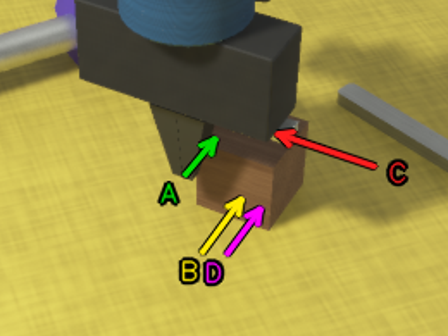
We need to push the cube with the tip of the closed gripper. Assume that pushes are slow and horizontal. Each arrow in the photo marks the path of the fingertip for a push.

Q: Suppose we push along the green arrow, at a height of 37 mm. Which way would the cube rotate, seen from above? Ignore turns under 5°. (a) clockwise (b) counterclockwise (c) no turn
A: a

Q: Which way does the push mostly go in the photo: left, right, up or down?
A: up

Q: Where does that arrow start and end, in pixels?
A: From (185, 174) to (214, 139)
